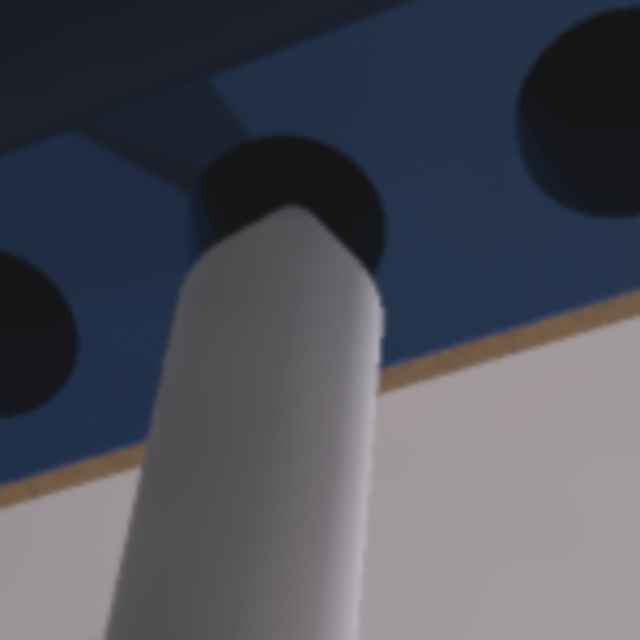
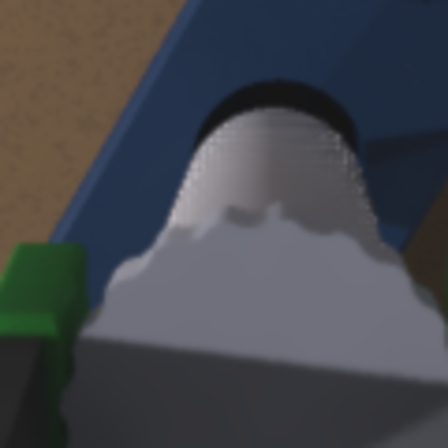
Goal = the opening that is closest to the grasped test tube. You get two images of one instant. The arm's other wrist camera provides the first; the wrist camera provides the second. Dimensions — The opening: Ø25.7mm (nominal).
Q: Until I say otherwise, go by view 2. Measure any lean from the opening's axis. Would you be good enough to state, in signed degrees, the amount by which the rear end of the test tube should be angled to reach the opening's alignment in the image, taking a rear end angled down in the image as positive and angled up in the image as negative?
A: +2°
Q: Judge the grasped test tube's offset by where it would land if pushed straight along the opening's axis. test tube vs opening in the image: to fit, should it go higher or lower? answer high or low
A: high
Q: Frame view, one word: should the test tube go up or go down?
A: up
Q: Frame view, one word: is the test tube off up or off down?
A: down
